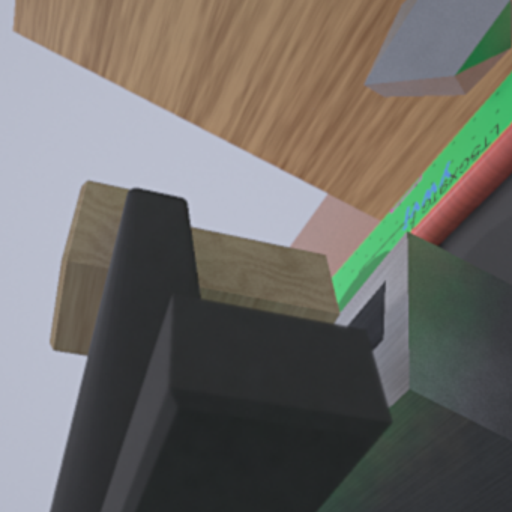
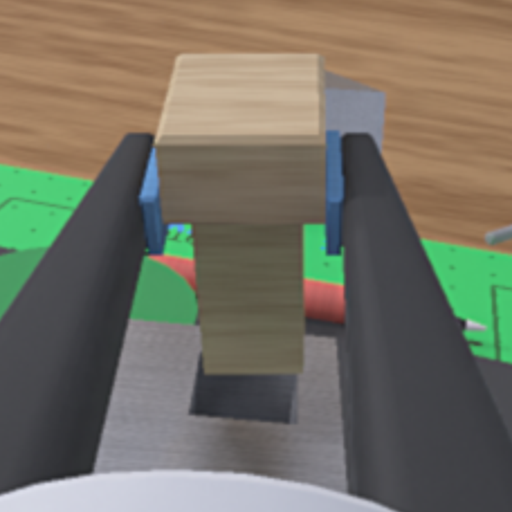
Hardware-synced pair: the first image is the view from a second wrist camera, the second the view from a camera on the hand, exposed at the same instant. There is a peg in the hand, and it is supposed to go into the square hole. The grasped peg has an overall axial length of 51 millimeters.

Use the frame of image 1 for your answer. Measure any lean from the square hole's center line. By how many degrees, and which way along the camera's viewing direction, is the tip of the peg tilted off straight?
9° away from the camera

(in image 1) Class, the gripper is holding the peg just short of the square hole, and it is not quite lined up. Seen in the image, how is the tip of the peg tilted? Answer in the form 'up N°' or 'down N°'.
up 15°
